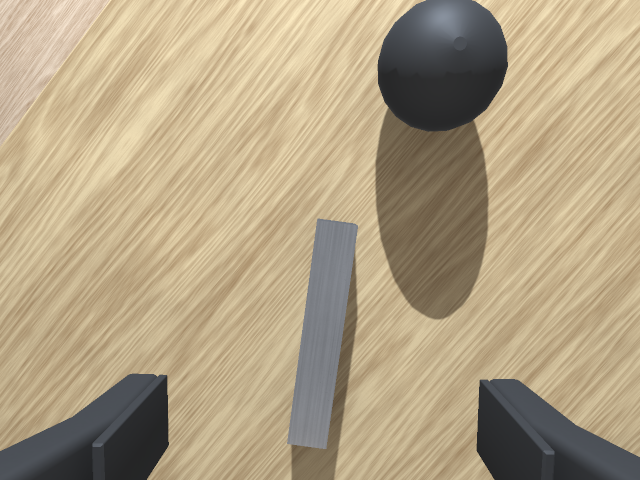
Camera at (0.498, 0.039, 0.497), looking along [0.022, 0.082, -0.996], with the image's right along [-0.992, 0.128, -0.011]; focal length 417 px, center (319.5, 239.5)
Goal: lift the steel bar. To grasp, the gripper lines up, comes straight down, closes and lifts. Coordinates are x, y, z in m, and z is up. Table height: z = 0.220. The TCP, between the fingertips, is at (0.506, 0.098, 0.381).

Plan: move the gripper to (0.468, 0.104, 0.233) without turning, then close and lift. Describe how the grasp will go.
A finger hits the steel bar on the way in.

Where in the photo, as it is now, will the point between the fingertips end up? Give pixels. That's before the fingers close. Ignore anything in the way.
(383, 299)

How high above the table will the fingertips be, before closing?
0.013 m
